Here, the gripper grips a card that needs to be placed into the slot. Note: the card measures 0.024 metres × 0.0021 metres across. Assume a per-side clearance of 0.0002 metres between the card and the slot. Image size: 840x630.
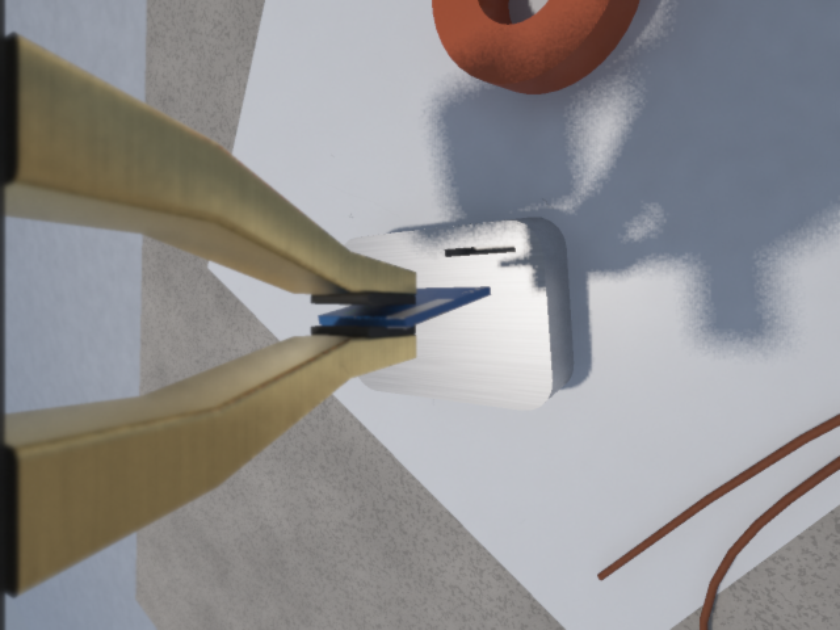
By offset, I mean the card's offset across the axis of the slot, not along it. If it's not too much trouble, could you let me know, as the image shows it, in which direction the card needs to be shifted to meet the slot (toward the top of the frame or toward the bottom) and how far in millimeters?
Toward the top of the frame, 8.6 mm
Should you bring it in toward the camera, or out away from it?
Out away from it
